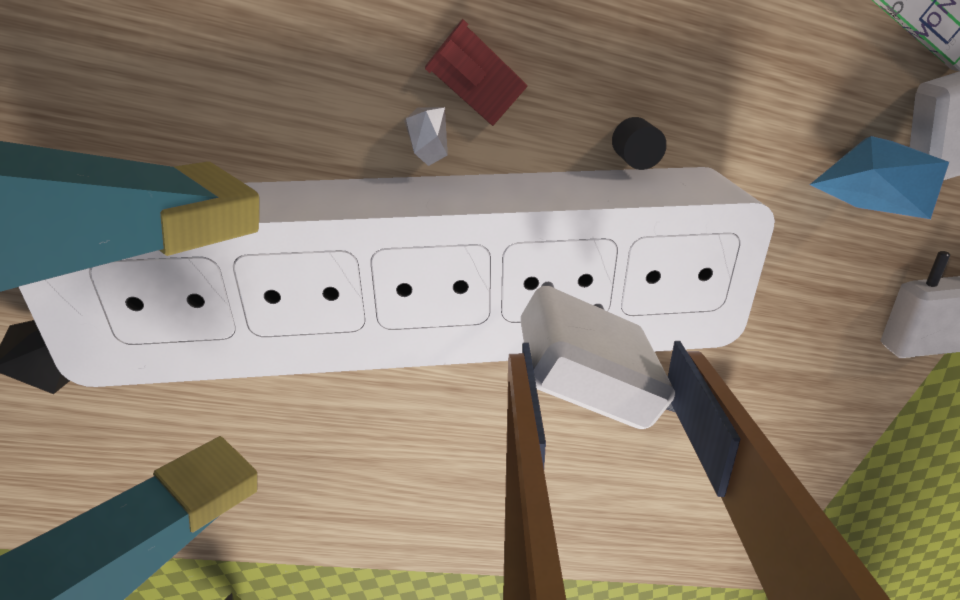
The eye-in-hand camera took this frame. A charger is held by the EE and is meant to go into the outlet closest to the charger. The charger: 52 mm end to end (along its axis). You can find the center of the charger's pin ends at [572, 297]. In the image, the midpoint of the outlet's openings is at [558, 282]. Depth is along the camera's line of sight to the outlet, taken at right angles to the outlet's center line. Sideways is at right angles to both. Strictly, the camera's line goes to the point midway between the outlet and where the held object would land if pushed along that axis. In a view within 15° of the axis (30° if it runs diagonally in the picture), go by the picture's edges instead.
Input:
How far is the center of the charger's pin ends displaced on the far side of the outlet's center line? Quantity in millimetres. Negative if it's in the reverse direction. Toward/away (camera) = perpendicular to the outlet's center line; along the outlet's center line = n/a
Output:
+1.5
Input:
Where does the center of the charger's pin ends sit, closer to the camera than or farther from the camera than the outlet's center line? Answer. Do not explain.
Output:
farther
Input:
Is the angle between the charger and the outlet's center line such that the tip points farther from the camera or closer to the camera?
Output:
farther
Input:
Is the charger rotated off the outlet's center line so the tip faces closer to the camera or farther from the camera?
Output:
farther
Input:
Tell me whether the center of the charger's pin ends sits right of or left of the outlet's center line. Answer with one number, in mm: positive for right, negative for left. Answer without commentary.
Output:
+2.0
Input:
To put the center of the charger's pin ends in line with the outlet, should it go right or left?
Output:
left
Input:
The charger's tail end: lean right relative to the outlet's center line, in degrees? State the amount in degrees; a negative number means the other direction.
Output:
-3
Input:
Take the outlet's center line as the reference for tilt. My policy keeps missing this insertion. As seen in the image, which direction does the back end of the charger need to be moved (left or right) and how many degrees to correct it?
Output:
Right, 3 degrees
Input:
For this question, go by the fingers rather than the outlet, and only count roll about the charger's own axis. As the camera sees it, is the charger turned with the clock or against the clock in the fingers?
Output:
with
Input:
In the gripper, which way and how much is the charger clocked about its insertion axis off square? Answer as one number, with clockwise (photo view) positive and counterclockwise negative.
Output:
26°
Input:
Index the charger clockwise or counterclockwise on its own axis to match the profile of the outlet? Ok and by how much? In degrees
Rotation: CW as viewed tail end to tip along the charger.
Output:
26 degrees counterclockwise
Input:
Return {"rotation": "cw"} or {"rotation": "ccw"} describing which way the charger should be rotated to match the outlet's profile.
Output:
{"rotation": "ccw"}
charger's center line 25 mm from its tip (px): [585, 337]
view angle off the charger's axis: 29 degrees
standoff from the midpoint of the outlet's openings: 10.0 mm
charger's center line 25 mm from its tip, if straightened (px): [592, 340]
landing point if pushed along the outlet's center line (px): [565, 282]
